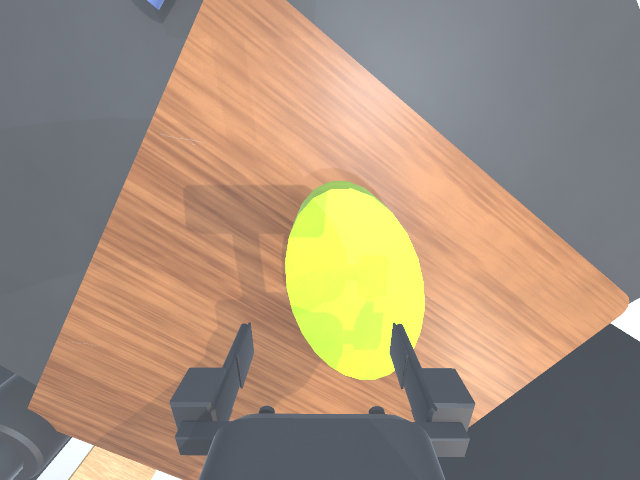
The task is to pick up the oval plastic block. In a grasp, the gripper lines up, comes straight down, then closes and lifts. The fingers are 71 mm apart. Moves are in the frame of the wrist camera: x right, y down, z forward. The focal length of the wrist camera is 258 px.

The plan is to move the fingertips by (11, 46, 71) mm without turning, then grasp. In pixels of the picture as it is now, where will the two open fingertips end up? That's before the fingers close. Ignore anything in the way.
(289, 361) and (379, 362)

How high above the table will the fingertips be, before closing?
17 mm

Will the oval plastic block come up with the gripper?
No.

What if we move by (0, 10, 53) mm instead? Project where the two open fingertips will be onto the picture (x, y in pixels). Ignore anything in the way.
(271, 323) and (370, 323)
